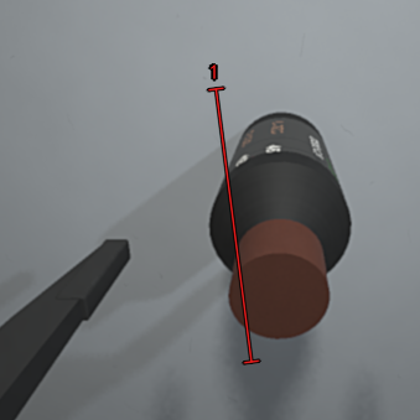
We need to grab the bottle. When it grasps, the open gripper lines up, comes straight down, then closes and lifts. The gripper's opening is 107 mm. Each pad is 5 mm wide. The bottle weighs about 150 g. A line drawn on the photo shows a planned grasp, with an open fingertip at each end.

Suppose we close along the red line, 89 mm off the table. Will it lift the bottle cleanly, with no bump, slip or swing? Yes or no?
No
